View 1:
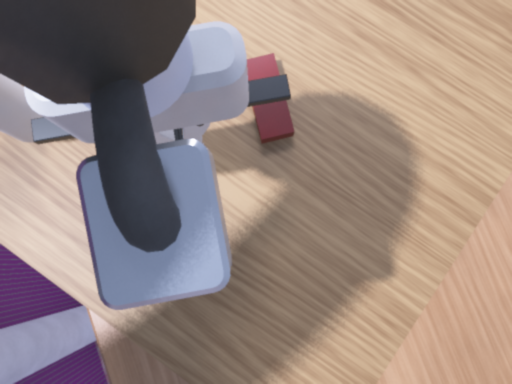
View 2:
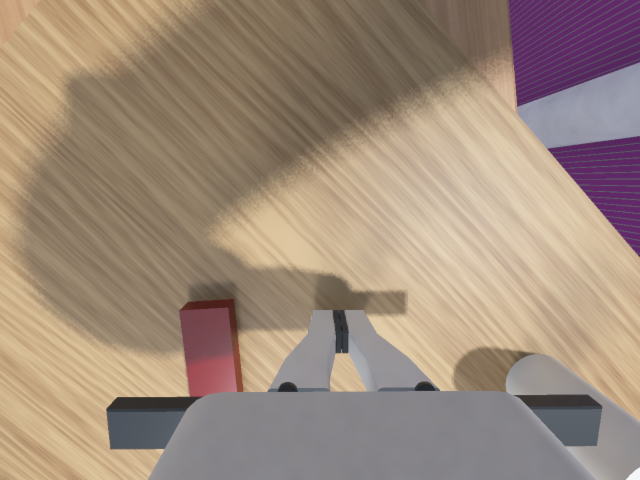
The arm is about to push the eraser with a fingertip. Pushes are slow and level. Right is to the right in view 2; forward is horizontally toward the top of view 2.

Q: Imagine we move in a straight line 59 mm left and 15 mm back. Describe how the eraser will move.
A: It slides, and turns counterclockwise by about 40° (seen from above).

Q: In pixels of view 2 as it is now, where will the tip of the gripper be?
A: (206, 352)
